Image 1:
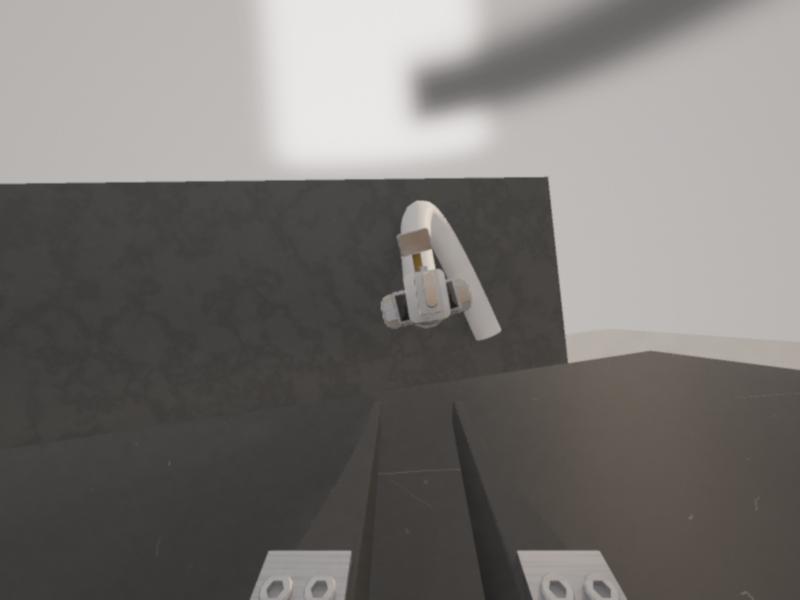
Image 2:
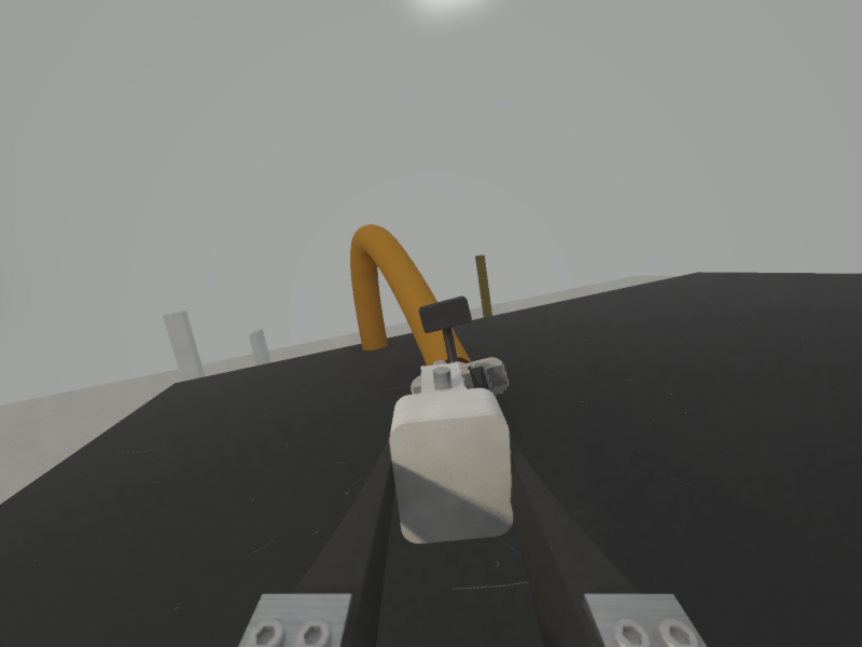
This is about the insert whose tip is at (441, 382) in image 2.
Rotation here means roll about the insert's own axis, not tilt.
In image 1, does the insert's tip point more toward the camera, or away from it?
toward
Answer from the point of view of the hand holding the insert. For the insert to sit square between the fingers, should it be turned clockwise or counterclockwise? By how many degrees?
clockwise, 5 deg
